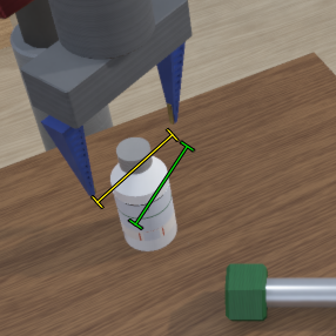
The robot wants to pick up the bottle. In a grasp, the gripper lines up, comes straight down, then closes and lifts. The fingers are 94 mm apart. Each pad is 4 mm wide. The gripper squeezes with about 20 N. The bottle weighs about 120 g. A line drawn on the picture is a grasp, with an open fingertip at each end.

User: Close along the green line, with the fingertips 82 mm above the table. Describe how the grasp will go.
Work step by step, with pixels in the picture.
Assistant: Open fingertips: (135, 224) and (187, 146)
Way in: clear.
Between the pads: nothing. They close 7 mm to the side of it.
Answer: The fingers miss it, and close on air.
